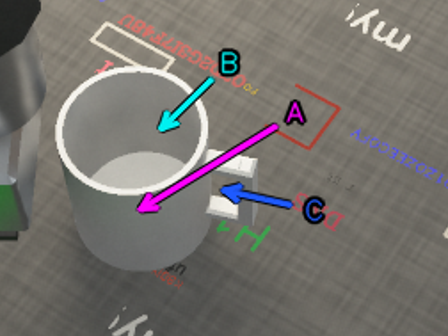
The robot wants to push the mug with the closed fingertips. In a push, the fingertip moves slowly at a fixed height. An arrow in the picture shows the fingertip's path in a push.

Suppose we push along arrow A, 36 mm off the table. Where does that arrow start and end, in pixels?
From [275, 126] to [140, 209]

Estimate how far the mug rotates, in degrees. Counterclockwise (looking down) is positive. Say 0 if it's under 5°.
-41
